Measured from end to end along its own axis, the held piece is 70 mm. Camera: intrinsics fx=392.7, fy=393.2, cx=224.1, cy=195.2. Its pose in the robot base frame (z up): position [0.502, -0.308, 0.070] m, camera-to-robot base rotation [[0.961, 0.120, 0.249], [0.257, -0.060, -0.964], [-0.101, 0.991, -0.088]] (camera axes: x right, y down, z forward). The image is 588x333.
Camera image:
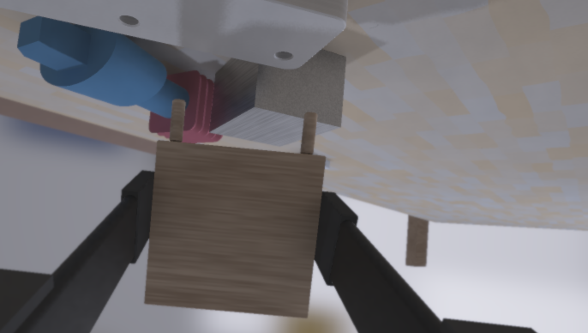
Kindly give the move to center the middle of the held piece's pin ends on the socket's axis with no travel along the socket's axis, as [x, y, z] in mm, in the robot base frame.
[-17.9, 19.2, 0.0]
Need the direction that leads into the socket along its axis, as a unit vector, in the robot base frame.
[0.00, 0.00, -1.00]
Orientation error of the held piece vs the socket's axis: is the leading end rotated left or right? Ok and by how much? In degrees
1° left
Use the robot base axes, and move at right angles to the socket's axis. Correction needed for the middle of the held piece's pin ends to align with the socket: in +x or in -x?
-x
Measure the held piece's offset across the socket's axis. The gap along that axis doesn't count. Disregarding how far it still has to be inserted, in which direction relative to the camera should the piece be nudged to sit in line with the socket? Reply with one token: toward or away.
toward
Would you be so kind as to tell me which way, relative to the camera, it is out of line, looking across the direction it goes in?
Away from the camera
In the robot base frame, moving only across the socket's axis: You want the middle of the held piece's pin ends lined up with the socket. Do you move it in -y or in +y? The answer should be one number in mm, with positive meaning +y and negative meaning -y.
+19
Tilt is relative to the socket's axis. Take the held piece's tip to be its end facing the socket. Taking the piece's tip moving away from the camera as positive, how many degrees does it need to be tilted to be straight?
10°
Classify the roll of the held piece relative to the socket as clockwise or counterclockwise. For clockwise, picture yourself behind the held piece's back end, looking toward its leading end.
counterclockwise
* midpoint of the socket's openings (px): (210, 39)
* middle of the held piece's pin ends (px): (245, 106)
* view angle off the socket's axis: 64°
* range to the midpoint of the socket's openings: 12.0 cm
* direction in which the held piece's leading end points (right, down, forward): [0.09, -0.99, -0.08]
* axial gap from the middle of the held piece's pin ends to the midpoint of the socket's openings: 11 mm
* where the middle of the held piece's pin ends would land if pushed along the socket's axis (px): (248, 76)
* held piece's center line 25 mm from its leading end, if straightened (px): (238, 179)
